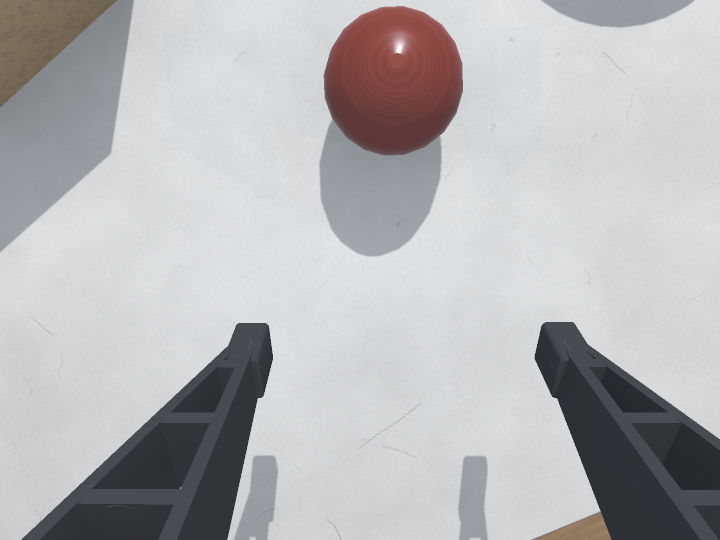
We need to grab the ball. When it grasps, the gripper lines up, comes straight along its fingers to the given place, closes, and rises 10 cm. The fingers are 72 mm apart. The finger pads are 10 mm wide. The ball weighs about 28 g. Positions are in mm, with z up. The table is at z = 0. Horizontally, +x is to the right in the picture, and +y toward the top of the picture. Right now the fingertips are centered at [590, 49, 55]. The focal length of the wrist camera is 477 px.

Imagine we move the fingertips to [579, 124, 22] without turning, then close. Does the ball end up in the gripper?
Yes

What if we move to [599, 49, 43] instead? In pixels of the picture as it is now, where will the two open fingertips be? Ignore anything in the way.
[309, 331] and [552, 331]

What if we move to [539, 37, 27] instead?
[135, 356] and [350, 355]

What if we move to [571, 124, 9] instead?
[239, 99] and [442, 98]

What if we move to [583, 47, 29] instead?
[265, 327] and [485, 327]

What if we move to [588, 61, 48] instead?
[265, 294] and [520, 293]

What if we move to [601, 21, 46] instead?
[315, 425] and [559, 425]
